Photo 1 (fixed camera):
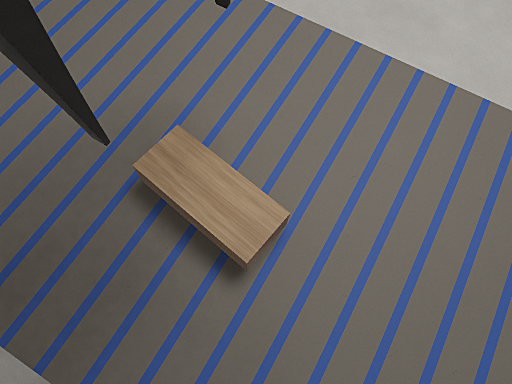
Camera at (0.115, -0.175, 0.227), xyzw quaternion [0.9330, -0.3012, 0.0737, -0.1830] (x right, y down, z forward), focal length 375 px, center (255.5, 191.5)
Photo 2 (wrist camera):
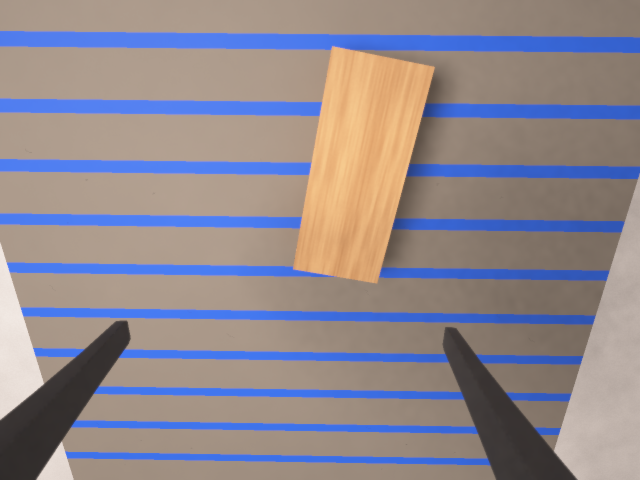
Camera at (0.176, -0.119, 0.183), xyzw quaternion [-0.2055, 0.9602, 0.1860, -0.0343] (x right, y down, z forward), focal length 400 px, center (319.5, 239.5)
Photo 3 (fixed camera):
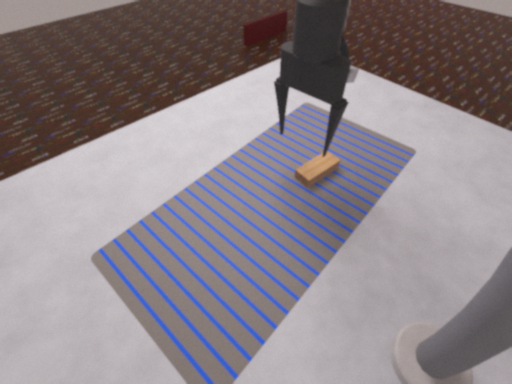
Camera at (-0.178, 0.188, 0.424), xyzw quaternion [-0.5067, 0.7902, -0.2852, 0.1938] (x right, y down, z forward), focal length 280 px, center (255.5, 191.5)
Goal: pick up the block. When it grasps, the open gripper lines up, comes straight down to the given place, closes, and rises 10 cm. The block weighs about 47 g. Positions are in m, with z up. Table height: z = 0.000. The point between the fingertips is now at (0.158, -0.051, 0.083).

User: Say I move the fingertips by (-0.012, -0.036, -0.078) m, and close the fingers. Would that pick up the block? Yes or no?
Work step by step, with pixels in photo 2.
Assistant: Open fingertips: (253, 178) and (461, 182)
Their height above the table: 0.005 m
Way in: clear.
The fingers overlap it by 0.017 m from their tips.
Width at the pads: 0.039 m
Once gripped, the pads press on it about 10° from head-on.
Weight: about 47 g
Center of mass: (355, 171), 0.005 m horizontally from the middle of where it's gripped
The pads can hold that.
Answer: Yes

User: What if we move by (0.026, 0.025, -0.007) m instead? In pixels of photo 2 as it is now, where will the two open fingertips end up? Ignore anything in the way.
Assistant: (41, 348) and (329, 353)

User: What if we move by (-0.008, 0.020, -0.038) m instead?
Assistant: (178, 319) and (409, 323)

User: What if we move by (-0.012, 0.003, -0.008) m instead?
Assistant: (175, 336) and (465, 342)

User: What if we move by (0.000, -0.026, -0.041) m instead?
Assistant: (196, 211) and (449, 215)

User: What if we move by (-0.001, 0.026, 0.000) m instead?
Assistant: (112, 392) and (404, 398)

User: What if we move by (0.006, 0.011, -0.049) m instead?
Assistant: (161, 277) and (386, 281)

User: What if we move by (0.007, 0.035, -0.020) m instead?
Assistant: (112, 363) and (364, 369)

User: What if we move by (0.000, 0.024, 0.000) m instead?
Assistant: (110, 387) and (405, 393)
